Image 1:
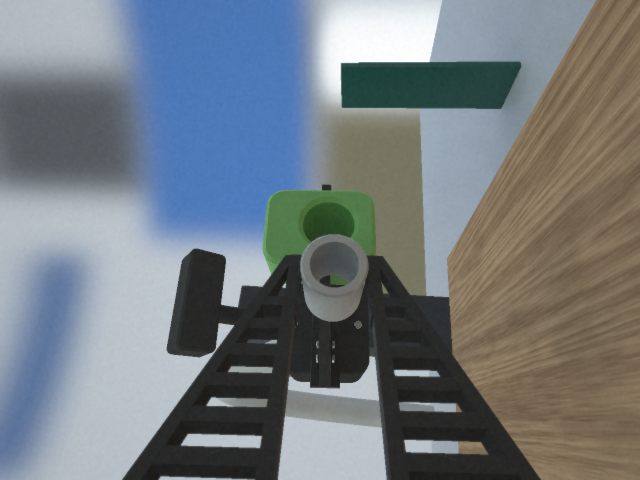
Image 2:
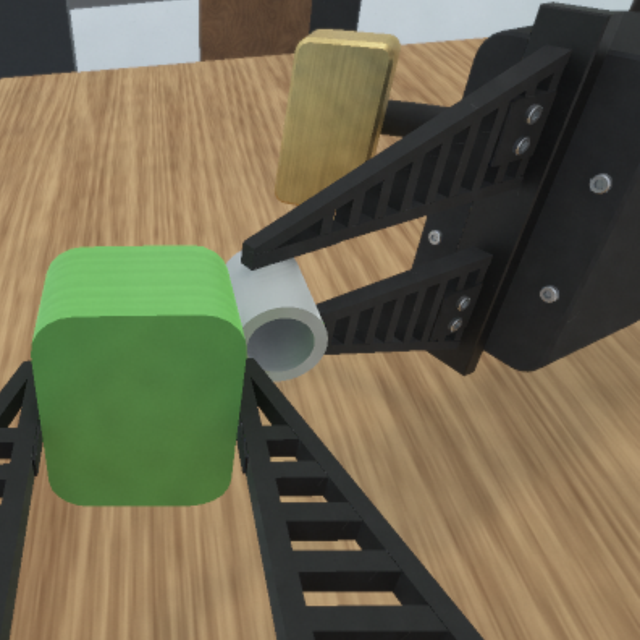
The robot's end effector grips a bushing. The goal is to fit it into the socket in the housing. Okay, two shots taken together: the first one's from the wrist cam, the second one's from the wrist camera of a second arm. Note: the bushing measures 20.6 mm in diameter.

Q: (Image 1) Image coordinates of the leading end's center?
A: [332, 293]
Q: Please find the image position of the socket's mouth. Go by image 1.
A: [328, 222]
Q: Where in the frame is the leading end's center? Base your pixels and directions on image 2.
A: [280, 345]
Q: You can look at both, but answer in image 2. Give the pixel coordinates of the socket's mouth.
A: [133, 355]
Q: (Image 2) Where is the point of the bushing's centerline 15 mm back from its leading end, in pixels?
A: [268, 308]
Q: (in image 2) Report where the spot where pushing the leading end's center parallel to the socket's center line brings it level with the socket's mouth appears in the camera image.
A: [285, 360]
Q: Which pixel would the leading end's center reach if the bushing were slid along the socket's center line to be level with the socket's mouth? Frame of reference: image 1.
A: [332, 298]
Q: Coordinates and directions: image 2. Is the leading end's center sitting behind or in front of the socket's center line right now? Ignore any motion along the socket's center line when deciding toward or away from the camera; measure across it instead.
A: behind
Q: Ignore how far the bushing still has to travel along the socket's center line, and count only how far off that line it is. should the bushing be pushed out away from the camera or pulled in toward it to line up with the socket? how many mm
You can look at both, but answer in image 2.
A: pulled in toward the camera, 7.9 mm
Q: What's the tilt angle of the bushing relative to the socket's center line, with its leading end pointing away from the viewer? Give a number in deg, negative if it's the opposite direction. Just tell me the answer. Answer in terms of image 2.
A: 0
